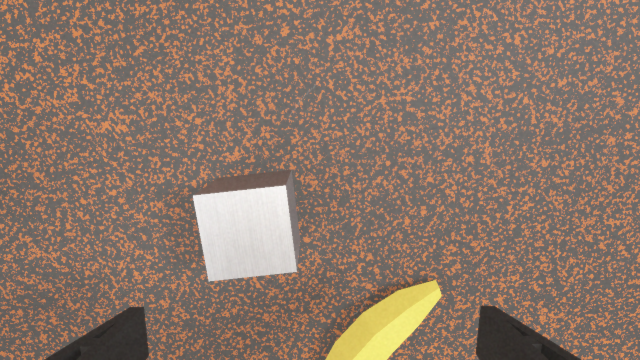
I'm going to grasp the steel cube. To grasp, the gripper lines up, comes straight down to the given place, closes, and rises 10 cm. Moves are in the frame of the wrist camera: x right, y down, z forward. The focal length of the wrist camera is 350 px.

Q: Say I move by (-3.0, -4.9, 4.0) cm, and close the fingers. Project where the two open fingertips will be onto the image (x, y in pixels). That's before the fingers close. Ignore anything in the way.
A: (123, 179) and (370, 180)

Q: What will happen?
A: It's held firmly, and lifts cleanly.

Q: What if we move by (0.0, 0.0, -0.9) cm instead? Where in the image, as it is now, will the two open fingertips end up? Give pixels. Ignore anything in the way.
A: (131, 344) and (491, 342)
